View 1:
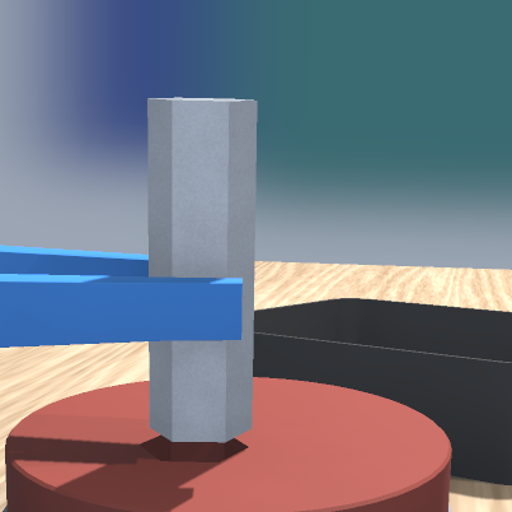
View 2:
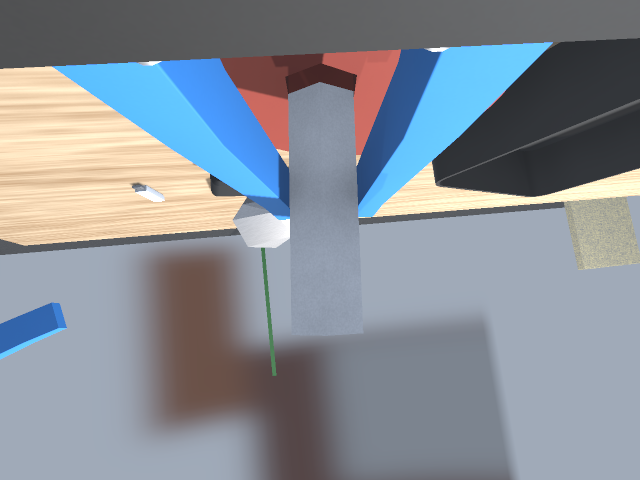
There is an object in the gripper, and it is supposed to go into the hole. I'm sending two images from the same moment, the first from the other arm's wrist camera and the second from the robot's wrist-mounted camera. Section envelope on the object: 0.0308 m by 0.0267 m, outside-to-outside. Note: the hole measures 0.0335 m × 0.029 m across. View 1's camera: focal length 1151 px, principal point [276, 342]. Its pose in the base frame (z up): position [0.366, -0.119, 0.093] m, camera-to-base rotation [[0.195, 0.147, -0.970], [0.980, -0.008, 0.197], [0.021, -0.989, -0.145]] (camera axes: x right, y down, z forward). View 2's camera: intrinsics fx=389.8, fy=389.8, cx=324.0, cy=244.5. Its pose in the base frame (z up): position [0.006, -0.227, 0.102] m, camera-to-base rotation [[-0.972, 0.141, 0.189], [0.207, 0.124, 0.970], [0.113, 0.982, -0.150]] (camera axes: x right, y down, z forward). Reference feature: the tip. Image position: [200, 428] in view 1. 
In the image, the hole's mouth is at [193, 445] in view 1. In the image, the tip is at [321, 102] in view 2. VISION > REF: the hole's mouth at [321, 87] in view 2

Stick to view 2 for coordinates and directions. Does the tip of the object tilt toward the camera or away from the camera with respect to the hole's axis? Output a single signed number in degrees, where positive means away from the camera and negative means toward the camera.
0
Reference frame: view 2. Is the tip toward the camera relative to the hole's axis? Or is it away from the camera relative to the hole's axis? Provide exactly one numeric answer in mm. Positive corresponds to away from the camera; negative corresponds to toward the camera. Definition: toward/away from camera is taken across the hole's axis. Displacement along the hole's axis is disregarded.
2.0
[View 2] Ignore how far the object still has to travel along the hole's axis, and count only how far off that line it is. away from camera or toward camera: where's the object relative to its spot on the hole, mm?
away from camera, 2.0 mm
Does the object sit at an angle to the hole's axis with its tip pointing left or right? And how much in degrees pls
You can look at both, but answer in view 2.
0 deg
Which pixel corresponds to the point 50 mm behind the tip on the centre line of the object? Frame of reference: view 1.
[201, 263]
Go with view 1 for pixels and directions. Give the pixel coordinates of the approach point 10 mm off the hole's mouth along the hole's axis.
[194, 414]
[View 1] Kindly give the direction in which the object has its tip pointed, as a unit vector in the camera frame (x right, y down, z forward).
[-0.02, 0.97, 0.23]
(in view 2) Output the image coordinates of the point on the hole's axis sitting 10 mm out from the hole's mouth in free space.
[321, 109]
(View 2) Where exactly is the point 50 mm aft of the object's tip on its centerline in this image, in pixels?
[324, 216]
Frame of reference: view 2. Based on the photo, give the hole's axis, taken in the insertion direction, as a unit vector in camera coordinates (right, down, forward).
[-0.03, -0.99, 0.15]
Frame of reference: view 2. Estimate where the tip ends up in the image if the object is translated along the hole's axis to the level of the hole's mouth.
[321, 89]
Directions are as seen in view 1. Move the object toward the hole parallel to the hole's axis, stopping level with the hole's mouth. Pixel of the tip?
[200, 446]
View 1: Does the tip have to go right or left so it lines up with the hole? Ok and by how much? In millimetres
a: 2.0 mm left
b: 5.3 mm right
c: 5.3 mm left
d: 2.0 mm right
a
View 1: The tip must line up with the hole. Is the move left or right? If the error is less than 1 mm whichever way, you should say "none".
left
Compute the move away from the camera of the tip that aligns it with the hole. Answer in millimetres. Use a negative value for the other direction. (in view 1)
0.2
